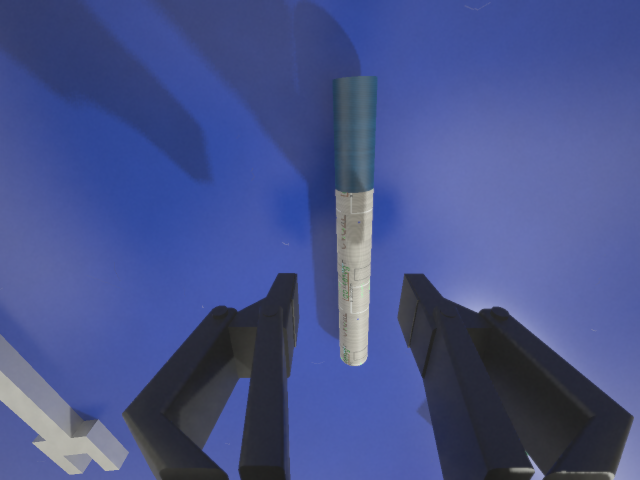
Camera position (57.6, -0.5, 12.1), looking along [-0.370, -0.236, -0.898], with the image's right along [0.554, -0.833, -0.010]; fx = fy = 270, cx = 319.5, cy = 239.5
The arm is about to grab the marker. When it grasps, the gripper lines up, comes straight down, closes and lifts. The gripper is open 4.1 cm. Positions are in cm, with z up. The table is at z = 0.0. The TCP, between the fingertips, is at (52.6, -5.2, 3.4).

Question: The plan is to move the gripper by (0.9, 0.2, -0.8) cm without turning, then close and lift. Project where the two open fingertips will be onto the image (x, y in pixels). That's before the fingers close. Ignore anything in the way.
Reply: (306, 267) and (405, 267)

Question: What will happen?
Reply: The fingers miss it, and close on air.
